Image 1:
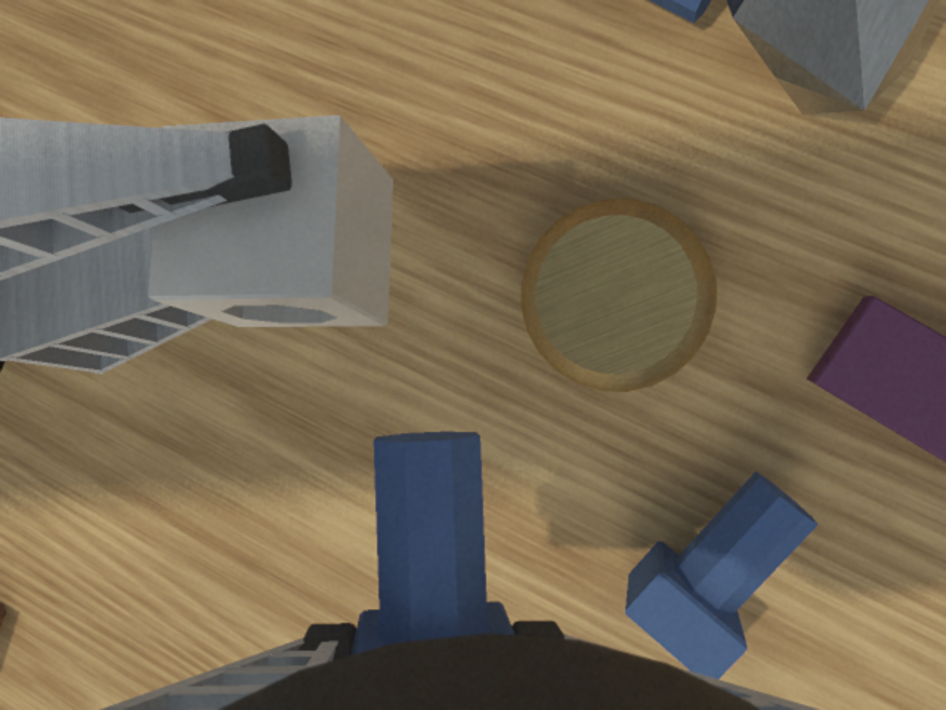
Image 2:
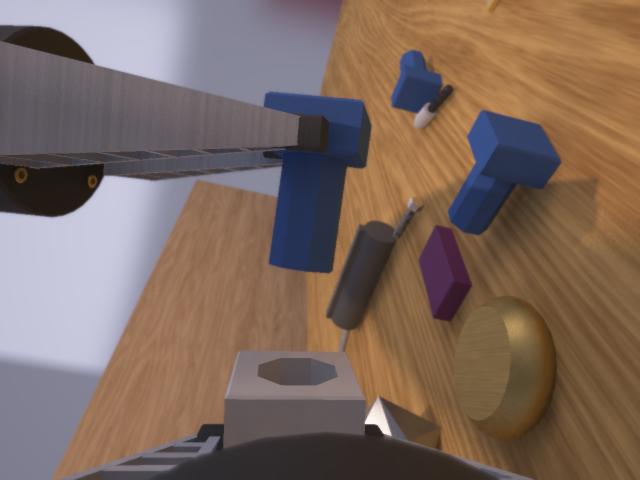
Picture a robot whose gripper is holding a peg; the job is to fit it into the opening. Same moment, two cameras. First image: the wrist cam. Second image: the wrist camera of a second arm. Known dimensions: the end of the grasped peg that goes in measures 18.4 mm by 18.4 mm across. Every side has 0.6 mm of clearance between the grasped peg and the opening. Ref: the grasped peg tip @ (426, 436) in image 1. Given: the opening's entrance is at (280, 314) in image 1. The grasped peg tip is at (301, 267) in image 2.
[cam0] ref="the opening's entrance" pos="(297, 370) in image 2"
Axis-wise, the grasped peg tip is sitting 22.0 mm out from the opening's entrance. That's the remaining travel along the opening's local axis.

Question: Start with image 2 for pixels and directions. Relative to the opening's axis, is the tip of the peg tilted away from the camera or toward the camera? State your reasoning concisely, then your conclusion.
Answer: If it were straight, the peg would be seen about 82° from end-on
It's seen about 85° from end-on
Its tail end leans 85 - 82 = 3° away from the camera, so its tip points toward the camera
So: Toward
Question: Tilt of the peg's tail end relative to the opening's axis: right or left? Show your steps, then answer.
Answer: Tip at (301, 267)
30 mm back along its center line: (314, 170)
If it were straight, that would be at (304, 169)
The difference has a component of 9.9 px right
At about 3.31 px/mm, that's 9.9 / 3.31 = 3.0 mm
Its tail end leans asin(3.0 / 30) = 6° that way, so its tip points left
So: Right
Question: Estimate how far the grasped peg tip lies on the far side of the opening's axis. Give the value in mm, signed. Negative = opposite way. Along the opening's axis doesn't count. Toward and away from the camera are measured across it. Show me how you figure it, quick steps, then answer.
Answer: Image 2: tip at (301, 267), opening at (297, 370)
Image 1: tip at (426, 436), opening at (280, 314)
Let g be the gap along the axis, d the offset away from image 2's camera, and s the offset to the right in image 2
s ≈ 0.0 mm
In image 2 it looks 30.2 mm out along the axis: 0.94 g + 0.33 d = 30.2
In image 1 it looks 26.2 mm across the axis (right is positive): 0.92 d + 0.39 s = 26.2
Solving: g = 22.1 mm, d = 28.5 mm
So: 28.5
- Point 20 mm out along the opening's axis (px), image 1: (274, 422)
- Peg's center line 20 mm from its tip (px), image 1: (431, 550)
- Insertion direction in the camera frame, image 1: [0.02, -0.99, 0.13]
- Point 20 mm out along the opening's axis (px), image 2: (300, 291)
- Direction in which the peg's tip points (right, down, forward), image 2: [-0.14, 0.99, 0.02]
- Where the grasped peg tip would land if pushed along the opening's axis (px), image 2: (298, 338)
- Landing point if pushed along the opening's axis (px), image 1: (430, 314)
